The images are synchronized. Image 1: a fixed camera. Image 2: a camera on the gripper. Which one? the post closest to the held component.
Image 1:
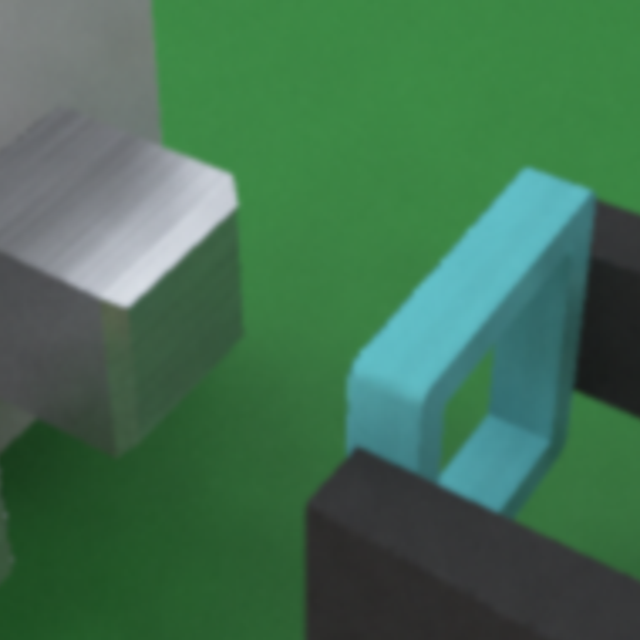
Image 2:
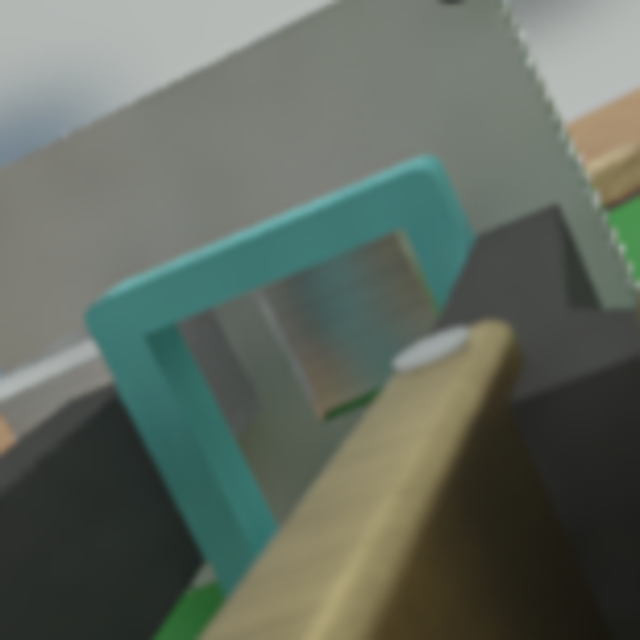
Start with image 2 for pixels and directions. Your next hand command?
Tilt the held component's rear end 2° left, pivoting on its leading end. Turn it 2° counterclockwise, as seen from its rear end. Move the held component 5 mm left and 2 mm down in the image. Then slide it straight on.
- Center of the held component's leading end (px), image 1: (435, 396)
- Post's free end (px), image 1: (188, 323)
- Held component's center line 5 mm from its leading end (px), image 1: (477, 414)
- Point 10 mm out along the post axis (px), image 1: (262, 357)
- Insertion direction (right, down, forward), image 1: [-0.81, -0.31, 0.50]
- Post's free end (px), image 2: (355, 318)
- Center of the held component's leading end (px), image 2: (346, 381)
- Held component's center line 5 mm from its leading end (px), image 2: (337, 398)
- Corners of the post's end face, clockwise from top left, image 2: (256, 281), (388, 221), (455, 354), (324, 411)
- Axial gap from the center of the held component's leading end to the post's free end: 28 mm
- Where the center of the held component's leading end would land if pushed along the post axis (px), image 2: (394, 305)
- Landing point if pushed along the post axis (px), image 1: (218, 298)
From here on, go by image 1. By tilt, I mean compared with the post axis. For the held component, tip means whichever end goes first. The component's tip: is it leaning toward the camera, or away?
toward
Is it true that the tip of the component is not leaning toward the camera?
No
